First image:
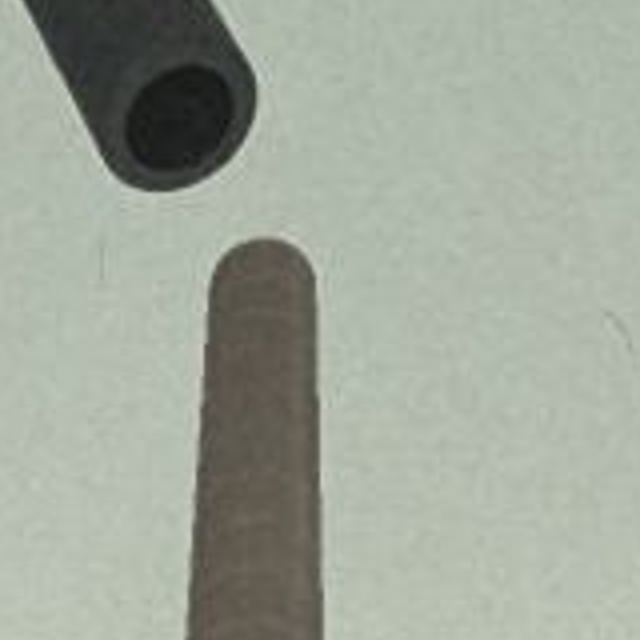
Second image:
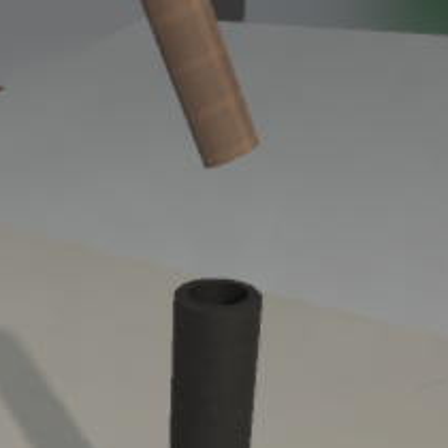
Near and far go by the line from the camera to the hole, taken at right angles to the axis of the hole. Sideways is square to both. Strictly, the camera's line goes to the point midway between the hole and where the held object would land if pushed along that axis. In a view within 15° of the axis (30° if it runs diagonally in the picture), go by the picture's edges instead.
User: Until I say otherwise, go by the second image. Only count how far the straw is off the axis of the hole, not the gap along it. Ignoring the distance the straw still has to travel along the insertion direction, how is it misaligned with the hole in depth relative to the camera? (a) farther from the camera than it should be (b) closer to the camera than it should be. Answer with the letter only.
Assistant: b
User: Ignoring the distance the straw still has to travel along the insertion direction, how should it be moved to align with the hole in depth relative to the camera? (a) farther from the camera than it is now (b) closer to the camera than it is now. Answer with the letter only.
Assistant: a
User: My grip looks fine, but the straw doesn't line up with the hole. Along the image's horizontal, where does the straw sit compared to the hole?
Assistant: To the right of it.
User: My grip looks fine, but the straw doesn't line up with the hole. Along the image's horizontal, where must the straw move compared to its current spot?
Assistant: To the left of it.
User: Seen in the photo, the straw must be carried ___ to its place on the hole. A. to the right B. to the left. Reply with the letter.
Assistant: B
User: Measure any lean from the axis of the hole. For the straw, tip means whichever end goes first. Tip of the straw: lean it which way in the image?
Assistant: Left
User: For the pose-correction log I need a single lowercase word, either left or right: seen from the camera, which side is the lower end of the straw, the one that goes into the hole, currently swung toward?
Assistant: right
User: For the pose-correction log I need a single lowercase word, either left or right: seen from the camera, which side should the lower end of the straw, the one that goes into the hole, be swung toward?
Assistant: left
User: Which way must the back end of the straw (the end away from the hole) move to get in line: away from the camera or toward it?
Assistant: Toward it
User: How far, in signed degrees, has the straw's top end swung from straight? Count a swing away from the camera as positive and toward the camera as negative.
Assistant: +3°
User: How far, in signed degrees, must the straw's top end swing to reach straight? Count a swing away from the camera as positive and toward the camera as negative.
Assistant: -3°
